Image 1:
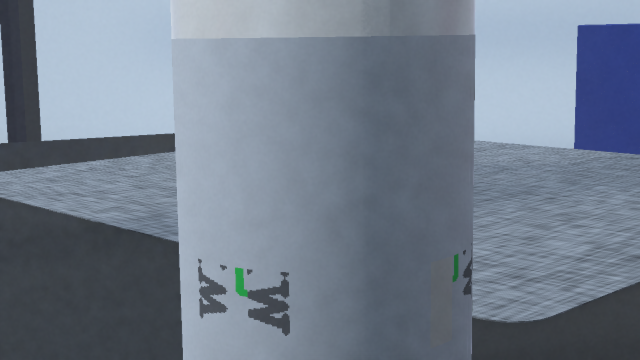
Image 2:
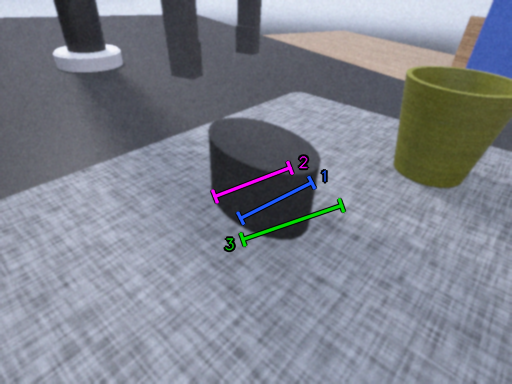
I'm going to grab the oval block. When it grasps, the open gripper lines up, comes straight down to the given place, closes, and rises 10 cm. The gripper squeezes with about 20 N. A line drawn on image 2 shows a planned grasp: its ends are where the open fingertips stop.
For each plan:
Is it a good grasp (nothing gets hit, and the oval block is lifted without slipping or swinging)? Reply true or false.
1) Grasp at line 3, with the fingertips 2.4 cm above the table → false
